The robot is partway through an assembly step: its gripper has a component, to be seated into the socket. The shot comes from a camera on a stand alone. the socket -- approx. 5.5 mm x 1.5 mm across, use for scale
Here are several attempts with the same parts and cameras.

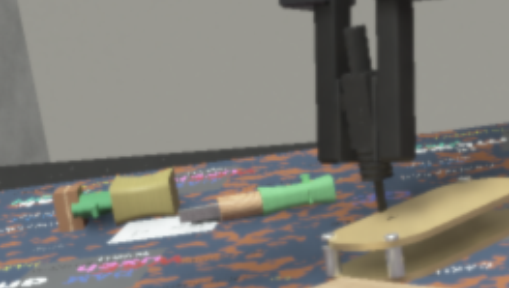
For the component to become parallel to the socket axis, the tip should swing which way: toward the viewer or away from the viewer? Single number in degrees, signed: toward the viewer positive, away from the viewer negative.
0.0
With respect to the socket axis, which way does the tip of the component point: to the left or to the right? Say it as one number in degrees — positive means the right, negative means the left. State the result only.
0.0
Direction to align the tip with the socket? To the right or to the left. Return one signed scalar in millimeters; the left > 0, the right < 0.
-2.4
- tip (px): [382, 211]

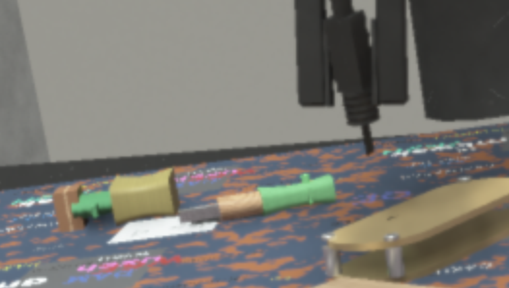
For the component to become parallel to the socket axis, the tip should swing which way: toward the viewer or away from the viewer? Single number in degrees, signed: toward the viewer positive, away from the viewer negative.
8.9
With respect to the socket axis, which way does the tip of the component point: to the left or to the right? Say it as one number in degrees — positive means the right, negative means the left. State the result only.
2.0
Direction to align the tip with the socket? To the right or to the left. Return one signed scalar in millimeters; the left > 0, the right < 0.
-3.5
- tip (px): [370, 153]
